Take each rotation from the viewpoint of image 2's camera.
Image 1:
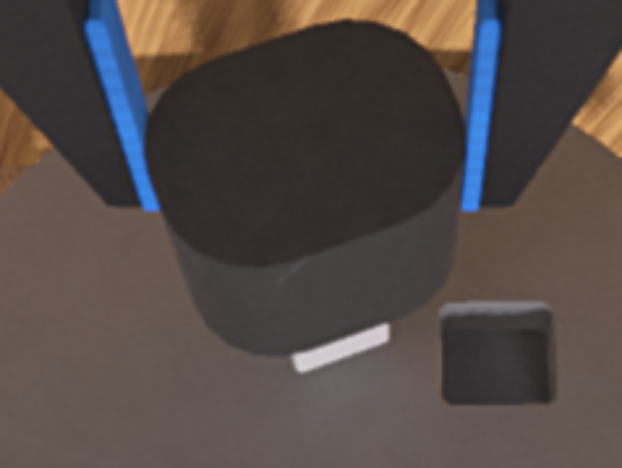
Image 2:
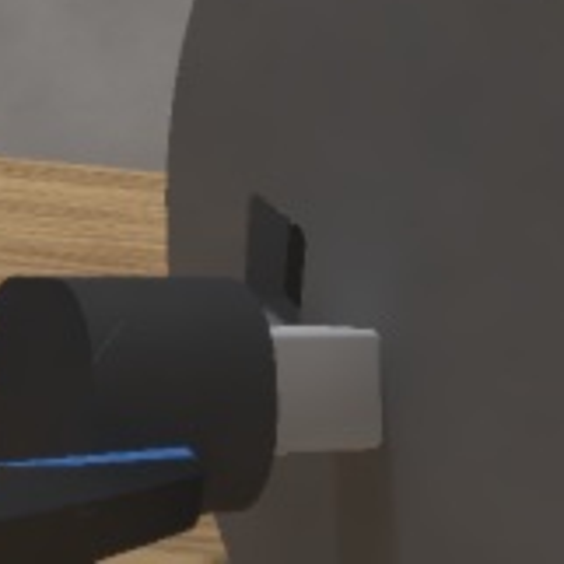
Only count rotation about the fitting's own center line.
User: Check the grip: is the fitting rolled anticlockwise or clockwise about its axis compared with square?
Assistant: Anticlockwise
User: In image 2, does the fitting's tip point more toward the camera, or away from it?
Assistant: Away
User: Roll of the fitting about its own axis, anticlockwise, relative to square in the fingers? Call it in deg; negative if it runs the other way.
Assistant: 21
